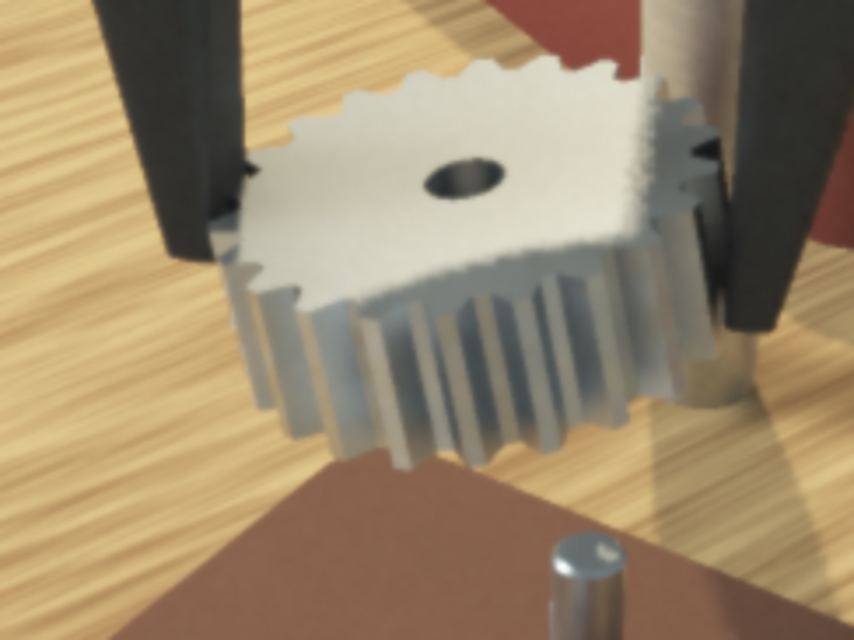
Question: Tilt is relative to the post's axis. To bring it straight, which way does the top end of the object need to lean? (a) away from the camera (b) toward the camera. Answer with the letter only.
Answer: b
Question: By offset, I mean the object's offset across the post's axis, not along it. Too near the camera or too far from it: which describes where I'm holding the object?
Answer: Too far from it.
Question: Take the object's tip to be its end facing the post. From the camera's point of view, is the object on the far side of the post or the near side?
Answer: The far side
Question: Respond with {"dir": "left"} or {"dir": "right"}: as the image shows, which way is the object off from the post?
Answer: {"dir": "left"}
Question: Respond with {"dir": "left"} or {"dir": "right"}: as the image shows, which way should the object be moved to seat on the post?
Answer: {"dir": "right"}
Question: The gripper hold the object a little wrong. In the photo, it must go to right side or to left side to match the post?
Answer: Right side
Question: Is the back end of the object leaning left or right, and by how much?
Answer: Left, 11°
